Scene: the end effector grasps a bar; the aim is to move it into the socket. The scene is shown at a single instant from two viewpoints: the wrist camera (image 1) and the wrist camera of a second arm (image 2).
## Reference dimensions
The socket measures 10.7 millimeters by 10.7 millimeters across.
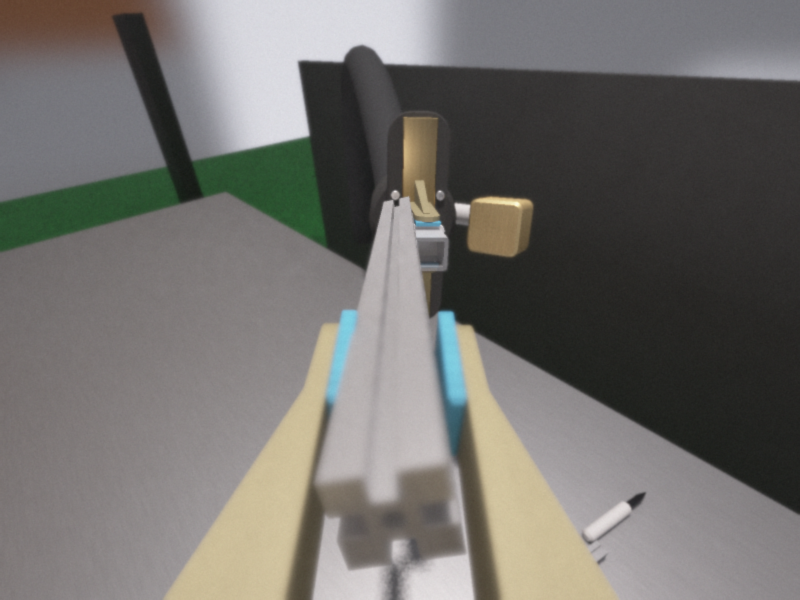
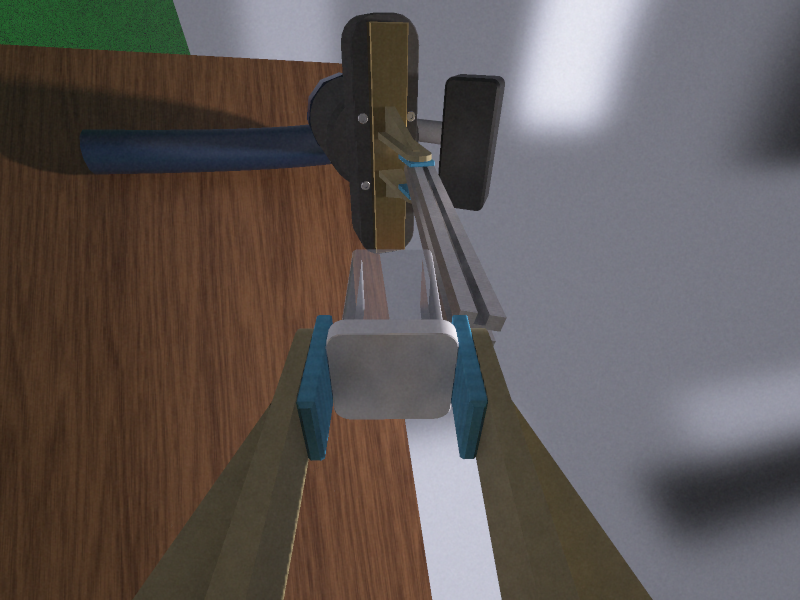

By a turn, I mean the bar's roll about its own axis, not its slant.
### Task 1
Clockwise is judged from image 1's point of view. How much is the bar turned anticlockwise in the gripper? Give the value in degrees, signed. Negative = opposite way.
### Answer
13
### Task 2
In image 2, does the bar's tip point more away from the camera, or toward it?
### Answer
Toward
